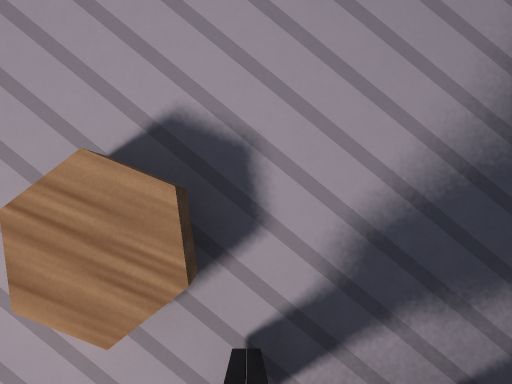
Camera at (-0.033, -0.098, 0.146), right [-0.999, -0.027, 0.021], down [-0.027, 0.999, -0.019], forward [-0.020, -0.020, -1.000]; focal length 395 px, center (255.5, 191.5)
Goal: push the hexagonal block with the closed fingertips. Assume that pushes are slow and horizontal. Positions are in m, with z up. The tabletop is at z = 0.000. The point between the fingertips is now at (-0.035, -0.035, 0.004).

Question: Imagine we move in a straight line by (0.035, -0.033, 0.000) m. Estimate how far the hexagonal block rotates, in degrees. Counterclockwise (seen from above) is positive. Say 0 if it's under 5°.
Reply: 0
